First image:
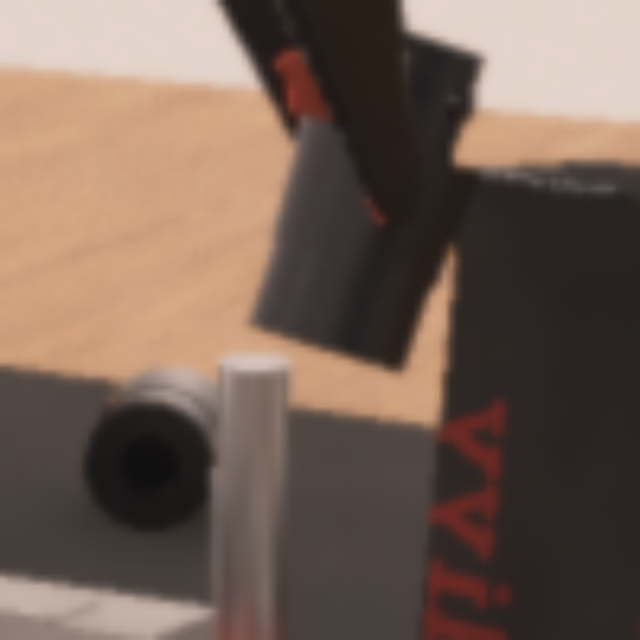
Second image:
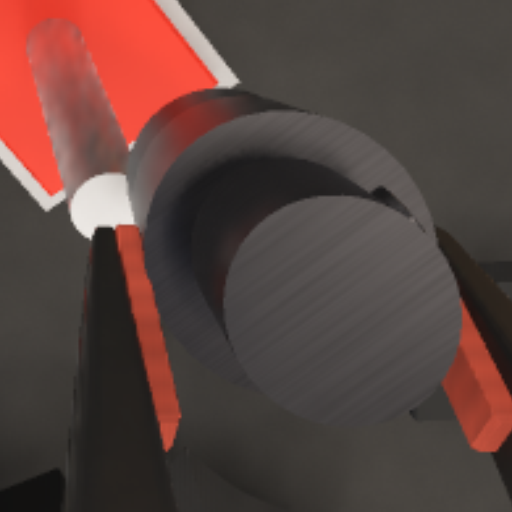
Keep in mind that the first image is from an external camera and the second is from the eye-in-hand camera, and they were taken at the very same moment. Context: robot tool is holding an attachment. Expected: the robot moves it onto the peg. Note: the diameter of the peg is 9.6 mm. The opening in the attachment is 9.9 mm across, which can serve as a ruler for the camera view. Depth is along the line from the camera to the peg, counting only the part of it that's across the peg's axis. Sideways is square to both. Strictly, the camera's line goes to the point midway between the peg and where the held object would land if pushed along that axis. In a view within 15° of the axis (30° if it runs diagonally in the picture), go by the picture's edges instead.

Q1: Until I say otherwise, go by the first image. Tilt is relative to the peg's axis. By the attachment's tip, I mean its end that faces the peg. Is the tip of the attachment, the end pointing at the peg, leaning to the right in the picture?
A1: No
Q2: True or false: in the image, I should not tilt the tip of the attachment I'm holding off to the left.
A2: True
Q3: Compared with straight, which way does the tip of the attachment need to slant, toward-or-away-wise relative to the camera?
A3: Away from the camera
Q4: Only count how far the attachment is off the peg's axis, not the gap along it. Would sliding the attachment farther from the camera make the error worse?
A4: No
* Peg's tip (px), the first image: (254, 362)
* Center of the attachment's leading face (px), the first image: (324, 350)
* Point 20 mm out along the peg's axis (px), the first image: (257, 213)
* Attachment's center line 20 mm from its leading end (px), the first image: (373, 202)
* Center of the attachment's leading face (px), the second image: (222, 182)
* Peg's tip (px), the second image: (110, 208)
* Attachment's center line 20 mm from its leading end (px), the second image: (266, 229)
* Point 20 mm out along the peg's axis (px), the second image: (150, 323)
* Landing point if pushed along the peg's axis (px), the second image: (212, 164)
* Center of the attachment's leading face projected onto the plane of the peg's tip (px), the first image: (323, 379)
